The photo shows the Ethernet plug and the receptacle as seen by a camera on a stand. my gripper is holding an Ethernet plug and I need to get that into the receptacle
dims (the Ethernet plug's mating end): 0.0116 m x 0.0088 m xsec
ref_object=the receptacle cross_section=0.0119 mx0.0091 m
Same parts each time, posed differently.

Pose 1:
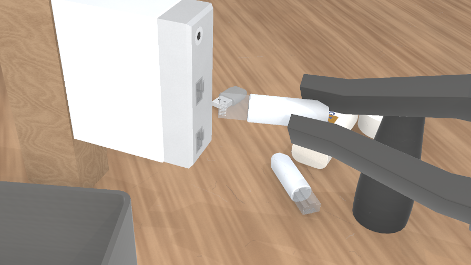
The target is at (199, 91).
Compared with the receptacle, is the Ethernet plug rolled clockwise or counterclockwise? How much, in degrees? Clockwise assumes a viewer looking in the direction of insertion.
counterclockwise, 10 deg
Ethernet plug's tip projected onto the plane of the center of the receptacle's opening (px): (196, 99)
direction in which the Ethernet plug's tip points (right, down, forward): [-1.00, -0.10, 0.00]

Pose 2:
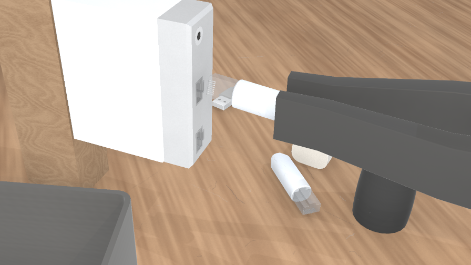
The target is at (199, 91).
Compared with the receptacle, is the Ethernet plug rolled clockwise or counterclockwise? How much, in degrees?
clockwise, 13 deg
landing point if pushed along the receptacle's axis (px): (199, 82)
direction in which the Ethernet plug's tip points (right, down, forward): [-0.90, -0.31, 0.31]

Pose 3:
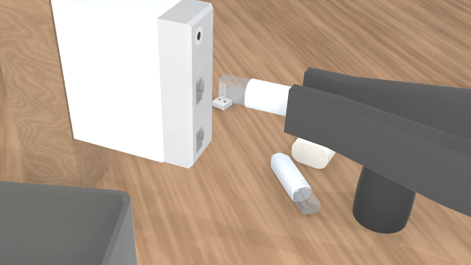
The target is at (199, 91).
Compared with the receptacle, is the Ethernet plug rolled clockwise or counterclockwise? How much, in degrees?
clockwise, 2 deg
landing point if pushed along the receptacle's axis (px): (199, 81)
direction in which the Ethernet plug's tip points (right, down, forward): [-0.93, -0.23, 0.28]

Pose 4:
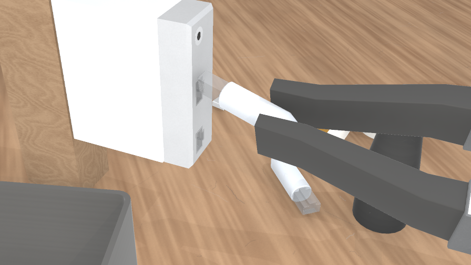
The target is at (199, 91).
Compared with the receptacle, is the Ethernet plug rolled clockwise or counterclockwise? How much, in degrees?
counterclockwise, 21 deg
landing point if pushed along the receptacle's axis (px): (198, 80)
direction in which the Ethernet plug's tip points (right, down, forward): [-0.81, -0.47, 0.35]

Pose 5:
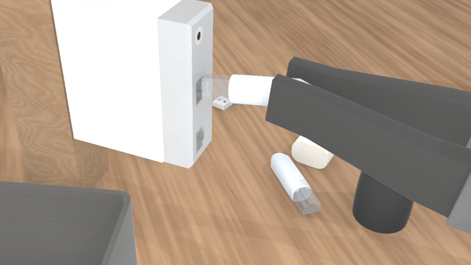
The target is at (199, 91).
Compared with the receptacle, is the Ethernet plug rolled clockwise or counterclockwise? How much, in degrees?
clockwise, 8 deg
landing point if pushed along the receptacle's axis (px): (199, 85)
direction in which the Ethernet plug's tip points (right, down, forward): [-0.96, -0.09, 0.25]

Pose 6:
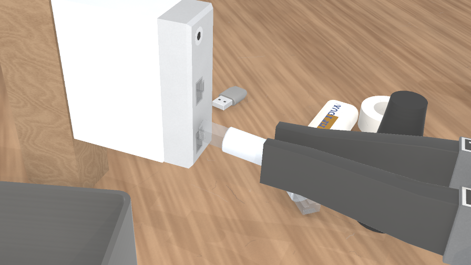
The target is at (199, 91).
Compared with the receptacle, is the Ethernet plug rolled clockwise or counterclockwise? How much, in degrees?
counterclockwise, 21 deg
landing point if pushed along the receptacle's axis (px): (199, 129)
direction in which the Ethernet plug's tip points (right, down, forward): [-0.92, -0.34, 0.20]

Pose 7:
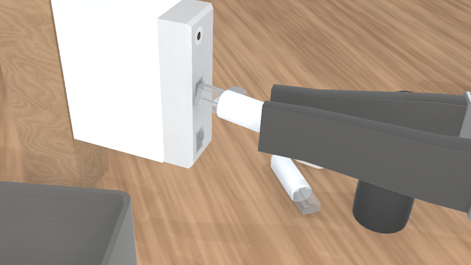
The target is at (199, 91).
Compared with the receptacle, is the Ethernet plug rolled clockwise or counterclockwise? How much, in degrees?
clockwise, 20 deg
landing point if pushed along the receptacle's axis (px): (197, 93)
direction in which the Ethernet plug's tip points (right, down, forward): [-0.84, -0.33, 0.42]
